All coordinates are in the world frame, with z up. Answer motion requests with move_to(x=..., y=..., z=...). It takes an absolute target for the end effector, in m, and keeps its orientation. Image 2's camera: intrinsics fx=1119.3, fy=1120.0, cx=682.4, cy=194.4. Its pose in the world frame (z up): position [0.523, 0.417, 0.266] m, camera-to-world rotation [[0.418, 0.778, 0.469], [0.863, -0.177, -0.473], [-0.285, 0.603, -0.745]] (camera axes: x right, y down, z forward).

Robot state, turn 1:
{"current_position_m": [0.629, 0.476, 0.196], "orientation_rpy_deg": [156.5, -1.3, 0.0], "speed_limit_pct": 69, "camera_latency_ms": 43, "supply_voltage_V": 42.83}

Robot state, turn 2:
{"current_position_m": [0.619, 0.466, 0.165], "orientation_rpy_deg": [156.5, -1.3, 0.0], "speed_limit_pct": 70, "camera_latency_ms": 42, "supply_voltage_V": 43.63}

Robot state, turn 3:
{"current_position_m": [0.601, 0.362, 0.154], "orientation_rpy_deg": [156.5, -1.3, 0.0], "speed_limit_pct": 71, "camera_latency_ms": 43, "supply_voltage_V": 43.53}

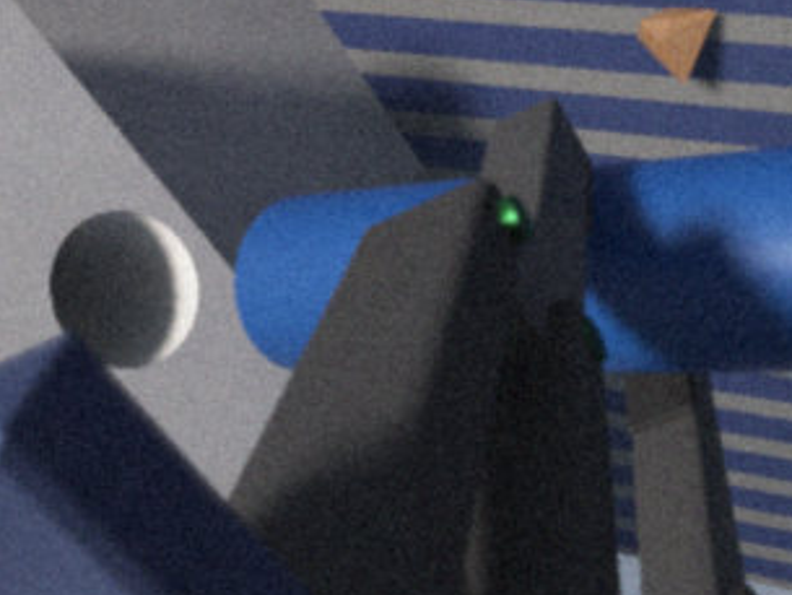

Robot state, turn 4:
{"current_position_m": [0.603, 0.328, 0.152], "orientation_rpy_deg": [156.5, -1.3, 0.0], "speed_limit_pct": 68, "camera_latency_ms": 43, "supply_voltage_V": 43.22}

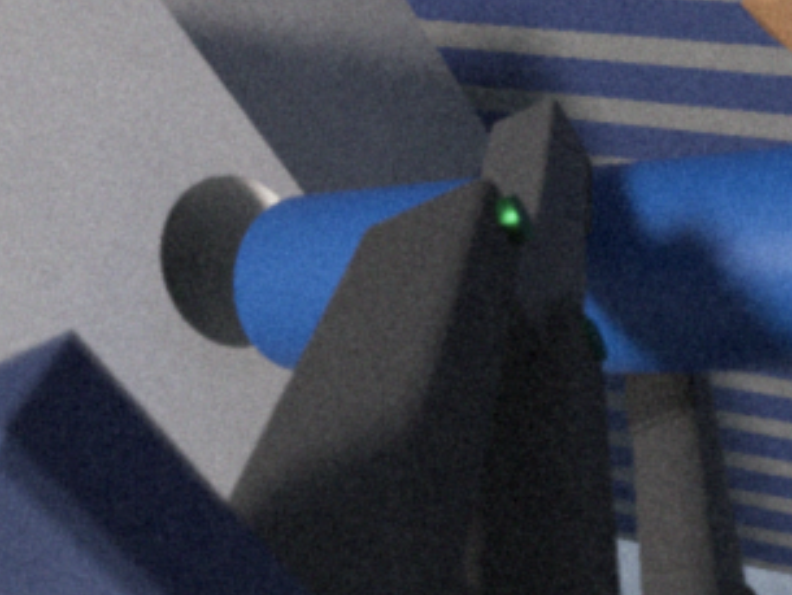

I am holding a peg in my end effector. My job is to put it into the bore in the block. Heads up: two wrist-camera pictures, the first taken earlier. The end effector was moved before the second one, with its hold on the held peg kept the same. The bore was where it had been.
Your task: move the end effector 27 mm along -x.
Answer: move_to(x=0.576, y=0.328, z=0.152)
